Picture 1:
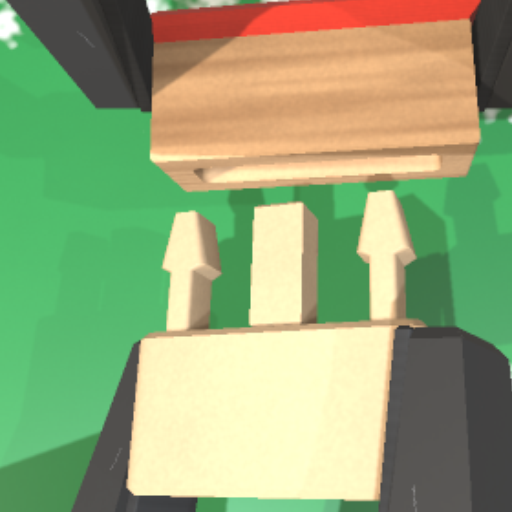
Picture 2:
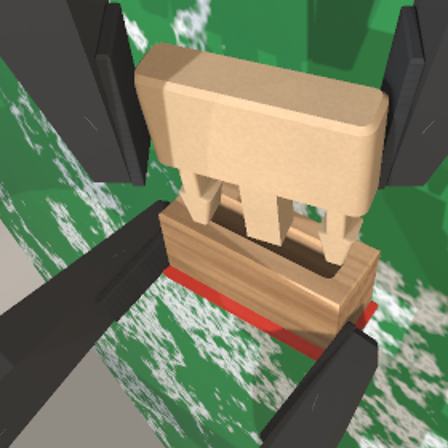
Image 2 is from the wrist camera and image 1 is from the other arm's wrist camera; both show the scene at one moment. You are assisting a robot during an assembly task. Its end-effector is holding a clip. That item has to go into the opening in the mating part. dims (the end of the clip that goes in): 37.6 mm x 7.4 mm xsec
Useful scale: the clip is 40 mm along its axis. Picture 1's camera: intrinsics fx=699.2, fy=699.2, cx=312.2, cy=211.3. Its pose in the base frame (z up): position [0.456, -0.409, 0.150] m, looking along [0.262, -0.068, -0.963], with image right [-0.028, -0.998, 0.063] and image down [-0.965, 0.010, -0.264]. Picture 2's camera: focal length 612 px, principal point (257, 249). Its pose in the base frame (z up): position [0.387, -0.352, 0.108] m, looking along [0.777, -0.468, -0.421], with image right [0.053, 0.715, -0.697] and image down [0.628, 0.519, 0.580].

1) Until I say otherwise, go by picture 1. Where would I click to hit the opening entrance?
(317, 169)
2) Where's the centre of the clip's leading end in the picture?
(286, 210)
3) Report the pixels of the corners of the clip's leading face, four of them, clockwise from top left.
(173, 213), (393, 189), (403, 207), (195, 228)
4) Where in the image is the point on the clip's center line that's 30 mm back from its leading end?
(281, 418)
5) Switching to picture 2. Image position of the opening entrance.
(265, 231)
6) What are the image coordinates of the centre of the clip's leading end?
(271, 228)
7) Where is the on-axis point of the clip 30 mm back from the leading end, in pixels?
(259, 126)
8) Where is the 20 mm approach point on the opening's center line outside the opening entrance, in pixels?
(263, 164)
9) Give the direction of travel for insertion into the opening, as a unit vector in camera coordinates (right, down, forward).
[0.03, 0.65, 0.76]
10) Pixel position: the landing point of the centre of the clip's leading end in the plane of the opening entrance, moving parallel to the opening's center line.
(271, 251)
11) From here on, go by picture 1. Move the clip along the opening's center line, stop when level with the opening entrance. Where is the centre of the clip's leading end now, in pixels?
(285, 163)
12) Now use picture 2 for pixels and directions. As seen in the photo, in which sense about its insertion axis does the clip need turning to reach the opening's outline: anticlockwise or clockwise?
clockwise
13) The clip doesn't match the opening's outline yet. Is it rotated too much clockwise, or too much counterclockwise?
It's rotated too much counterclockwise.
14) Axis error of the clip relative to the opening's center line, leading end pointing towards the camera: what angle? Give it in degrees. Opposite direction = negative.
-7
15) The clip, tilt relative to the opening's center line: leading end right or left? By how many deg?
Right, 3 degrees
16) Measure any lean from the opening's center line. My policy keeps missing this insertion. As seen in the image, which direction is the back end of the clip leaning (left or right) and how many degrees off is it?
Left, 3 degrees
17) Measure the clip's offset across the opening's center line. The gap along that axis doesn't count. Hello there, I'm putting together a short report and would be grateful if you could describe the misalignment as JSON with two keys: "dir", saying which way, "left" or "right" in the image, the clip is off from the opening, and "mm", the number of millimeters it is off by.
{"dir": "right", "mm": 1.2}
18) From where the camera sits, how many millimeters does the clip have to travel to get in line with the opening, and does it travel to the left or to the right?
1.2 mm, to the left
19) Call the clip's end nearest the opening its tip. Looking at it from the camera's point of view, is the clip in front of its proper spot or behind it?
front
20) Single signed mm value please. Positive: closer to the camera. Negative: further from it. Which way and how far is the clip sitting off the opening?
6.1
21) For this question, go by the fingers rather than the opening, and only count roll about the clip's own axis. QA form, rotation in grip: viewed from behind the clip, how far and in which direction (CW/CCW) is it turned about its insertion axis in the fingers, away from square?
22° CW
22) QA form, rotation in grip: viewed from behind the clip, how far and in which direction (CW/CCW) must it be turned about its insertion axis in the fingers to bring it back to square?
22° CCW
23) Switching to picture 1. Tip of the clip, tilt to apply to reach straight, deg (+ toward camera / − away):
7°
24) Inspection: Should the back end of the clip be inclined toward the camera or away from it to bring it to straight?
The back end should be inclined 7° away from the camera.
